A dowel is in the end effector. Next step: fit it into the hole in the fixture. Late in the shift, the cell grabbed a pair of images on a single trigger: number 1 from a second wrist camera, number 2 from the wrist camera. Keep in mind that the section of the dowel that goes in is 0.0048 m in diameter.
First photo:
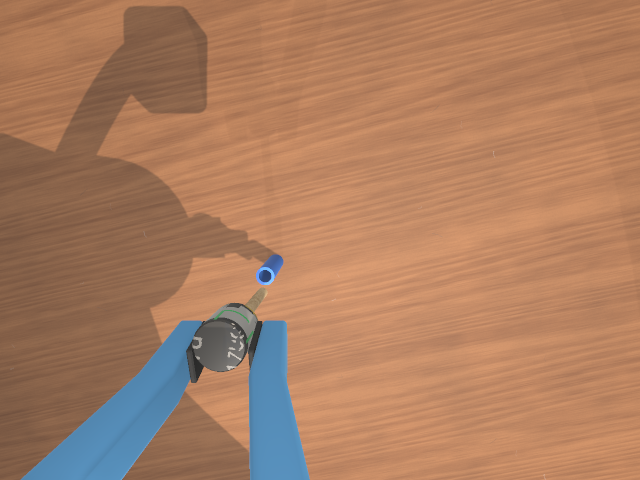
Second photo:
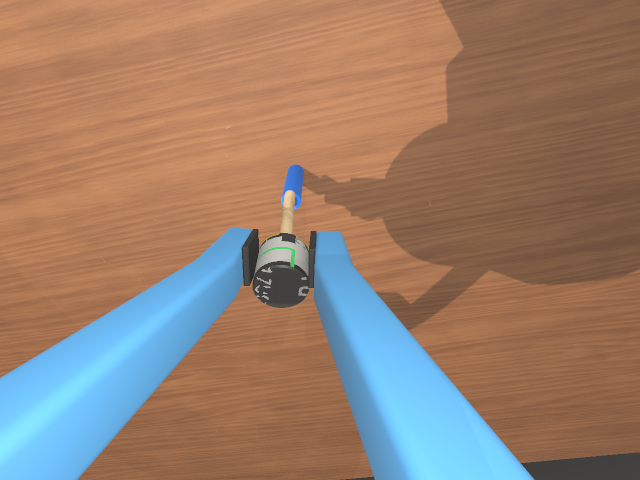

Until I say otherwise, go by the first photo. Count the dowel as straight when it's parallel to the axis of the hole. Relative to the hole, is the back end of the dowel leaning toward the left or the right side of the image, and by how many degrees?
Toward the left side, 1.8 degrees

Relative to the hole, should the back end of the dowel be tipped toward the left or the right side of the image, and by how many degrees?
Toward the right side, 1.8 degrees

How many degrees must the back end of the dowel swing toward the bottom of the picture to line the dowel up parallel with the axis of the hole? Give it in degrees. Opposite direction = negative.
1.2

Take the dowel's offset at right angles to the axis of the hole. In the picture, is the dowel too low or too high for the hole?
It's too low in the picture.

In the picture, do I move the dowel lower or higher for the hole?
Move it higher in the picture.
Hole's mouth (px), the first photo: (265, 276)
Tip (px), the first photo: (262, 292)
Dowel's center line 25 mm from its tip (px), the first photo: (249, 308)
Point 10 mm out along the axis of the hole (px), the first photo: (261, 281)
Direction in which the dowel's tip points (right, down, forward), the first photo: [0.05, -0.11, 0.99]
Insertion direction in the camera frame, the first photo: [0.02, -0.13, 0.99]
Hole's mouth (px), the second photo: (291, 201)
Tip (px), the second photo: (290, 195)
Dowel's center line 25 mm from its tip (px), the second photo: (287, 223)
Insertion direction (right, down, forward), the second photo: [0.00, -0.53, 0.85]
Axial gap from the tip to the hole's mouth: 6.8 mm
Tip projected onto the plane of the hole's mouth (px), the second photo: (291, 188)
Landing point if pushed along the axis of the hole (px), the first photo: (265, 288)
